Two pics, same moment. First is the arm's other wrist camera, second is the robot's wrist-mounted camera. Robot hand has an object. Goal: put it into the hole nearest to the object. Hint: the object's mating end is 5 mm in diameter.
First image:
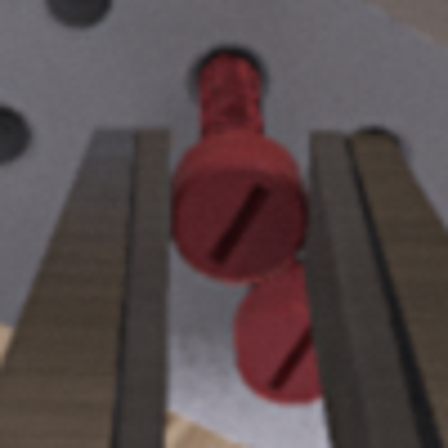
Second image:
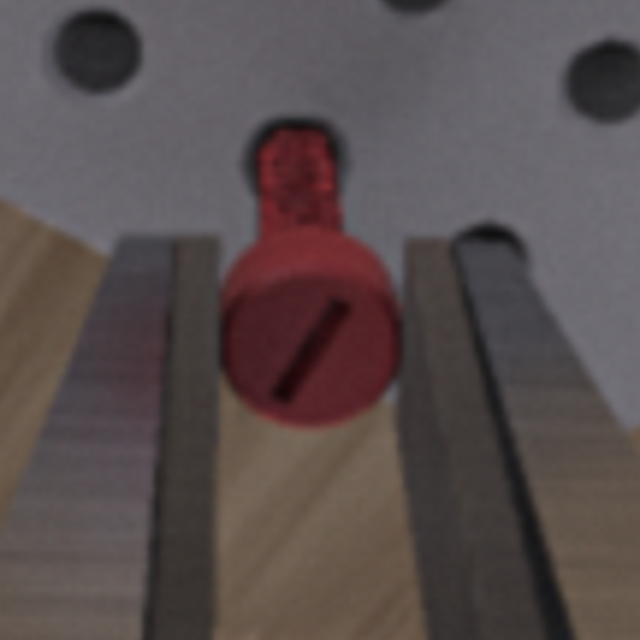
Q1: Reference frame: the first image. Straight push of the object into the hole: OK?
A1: Yes. It's lined up and straight, so guide it straight in.
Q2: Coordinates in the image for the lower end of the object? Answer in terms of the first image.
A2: (228, 82)
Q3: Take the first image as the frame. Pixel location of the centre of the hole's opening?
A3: (228, 81)
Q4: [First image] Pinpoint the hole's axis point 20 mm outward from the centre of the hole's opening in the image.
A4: (236, 188)
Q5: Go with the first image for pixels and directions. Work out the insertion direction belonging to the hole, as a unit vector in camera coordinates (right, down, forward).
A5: [0.00, -0.32, 0.95]
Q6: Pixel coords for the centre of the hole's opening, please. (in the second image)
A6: (296, 163)
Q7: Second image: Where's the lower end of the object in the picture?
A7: (296, 164)
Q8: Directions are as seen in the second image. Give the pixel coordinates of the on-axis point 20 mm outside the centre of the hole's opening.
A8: (307, 303)
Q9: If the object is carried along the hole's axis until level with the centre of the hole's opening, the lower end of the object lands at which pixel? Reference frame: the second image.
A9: (296, 163)
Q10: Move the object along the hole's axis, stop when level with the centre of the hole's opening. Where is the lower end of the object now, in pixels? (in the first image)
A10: (228, 81)
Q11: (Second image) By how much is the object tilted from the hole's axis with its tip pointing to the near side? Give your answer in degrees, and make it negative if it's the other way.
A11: 0.0
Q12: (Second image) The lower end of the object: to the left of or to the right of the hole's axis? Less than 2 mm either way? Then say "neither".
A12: neither
